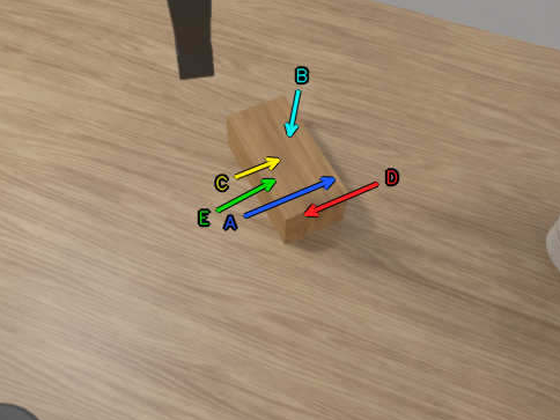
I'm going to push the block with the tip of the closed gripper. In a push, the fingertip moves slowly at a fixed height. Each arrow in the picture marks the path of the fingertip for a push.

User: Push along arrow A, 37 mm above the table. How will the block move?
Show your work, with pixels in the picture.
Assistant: The push goes from (245, 215) to (332, 179).
In the picture, it goes mostly right.
The center of mass is at (284, 167). Projected to the push's height, it's at (284, 157).
The push's line passes below the center of mass.
Pushing right, below the center of mass, turns it counterclockwise.
Answer: It slides, and turns counterclockwise by about 45° (seen from above).
